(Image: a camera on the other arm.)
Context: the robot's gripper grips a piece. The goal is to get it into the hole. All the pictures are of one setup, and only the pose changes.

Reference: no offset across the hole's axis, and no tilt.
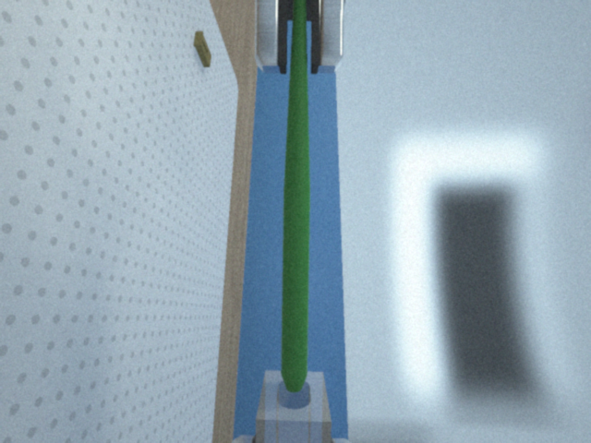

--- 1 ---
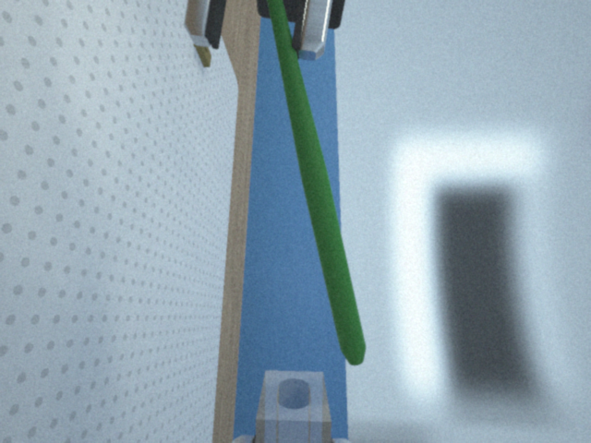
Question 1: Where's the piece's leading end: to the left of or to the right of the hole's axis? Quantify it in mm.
right, 15 mm

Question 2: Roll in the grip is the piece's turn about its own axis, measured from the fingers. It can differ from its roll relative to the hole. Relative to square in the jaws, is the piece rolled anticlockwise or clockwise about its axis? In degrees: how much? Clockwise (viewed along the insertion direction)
anticlockwise, 1 degree

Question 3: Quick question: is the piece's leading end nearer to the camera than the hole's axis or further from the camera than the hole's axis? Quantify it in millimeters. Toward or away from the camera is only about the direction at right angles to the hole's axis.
further, 5 mm

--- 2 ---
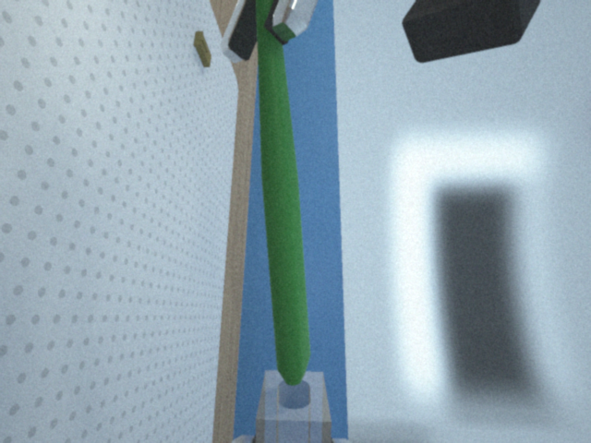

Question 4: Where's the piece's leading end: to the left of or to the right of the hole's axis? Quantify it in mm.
0 mm

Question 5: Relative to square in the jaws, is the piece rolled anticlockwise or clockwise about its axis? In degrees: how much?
anticlockwise, 30 degrees

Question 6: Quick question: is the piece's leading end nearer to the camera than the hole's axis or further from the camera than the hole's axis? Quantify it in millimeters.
nearer, 2 mm

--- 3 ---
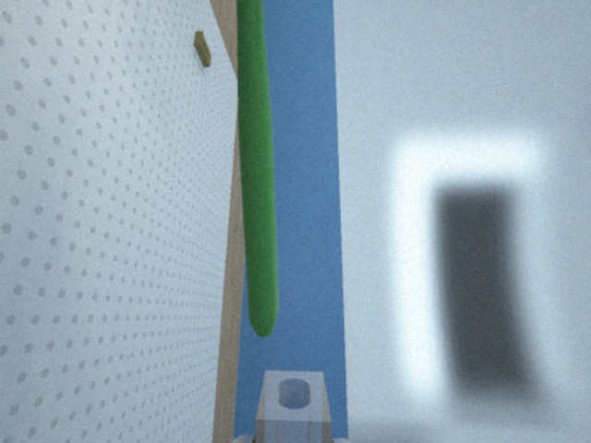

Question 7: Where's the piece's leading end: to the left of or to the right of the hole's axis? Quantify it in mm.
left, 7 mm

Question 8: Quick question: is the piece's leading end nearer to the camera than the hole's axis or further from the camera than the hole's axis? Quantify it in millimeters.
0 mm

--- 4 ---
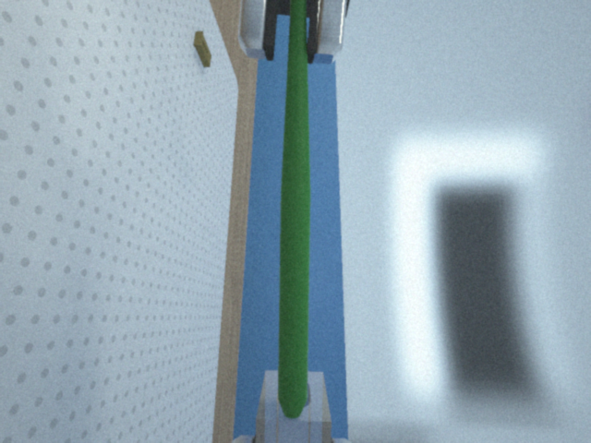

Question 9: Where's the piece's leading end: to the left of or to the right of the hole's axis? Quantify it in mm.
0 mm

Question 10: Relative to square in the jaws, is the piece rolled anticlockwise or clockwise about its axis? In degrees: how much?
0 degrees

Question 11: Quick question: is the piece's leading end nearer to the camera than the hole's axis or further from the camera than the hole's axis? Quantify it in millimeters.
nearer, 8 mm

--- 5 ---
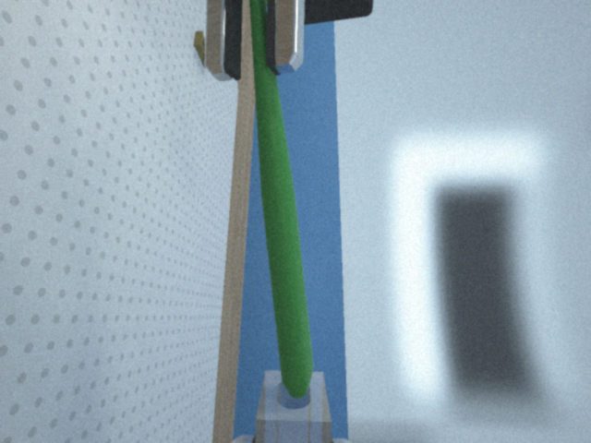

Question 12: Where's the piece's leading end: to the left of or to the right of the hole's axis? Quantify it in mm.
right, 1 mm

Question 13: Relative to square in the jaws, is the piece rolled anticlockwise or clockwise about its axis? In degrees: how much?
0 degrees

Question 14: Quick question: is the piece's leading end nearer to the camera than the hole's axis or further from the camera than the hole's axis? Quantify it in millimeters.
nearer, 1 mm

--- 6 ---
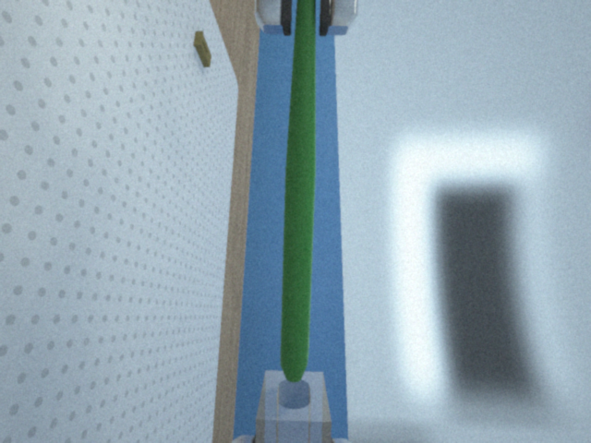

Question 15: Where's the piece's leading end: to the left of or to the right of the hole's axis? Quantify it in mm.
0 mm

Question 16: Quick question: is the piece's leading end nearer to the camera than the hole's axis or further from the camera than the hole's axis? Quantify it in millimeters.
nearer, 3 mm
